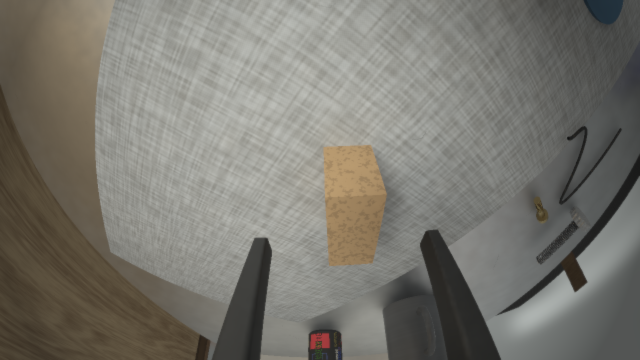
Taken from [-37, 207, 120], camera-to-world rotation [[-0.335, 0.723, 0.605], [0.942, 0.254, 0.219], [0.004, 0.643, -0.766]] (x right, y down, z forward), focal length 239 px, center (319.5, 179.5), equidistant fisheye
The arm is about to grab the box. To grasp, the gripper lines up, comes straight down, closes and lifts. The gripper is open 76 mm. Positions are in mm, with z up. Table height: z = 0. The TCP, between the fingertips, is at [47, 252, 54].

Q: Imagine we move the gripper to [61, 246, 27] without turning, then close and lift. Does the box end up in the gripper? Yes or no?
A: Yes
